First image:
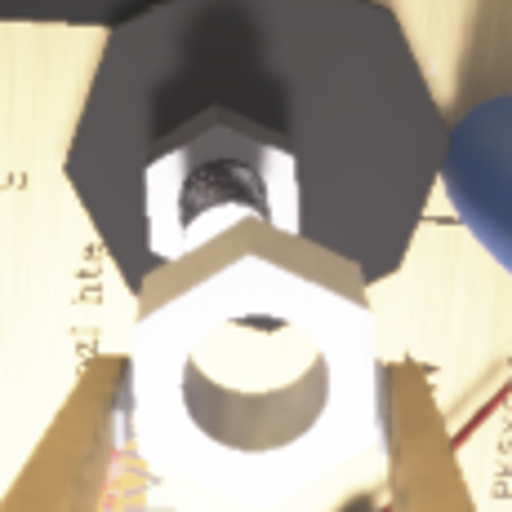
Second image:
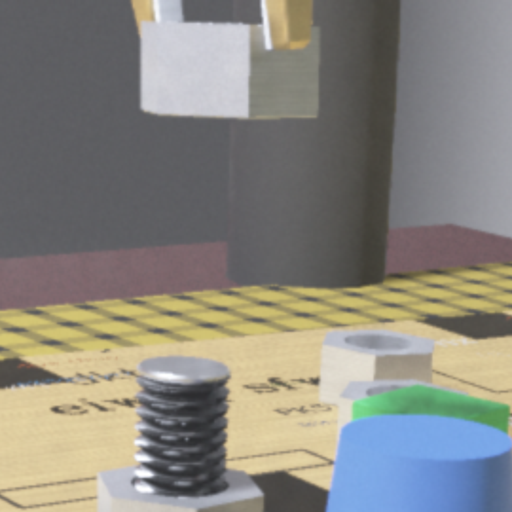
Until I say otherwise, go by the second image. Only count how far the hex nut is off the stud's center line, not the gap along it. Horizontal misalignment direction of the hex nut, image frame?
right
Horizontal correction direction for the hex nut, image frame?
left
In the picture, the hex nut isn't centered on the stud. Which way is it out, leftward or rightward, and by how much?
Rightward, 8.8 mm
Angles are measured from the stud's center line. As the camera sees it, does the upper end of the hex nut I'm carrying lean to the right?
No
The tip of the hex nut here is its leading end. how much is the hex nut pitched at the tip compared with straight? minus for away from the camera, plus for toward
+3.8°
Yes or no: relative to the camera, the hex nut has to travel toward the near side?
Yes
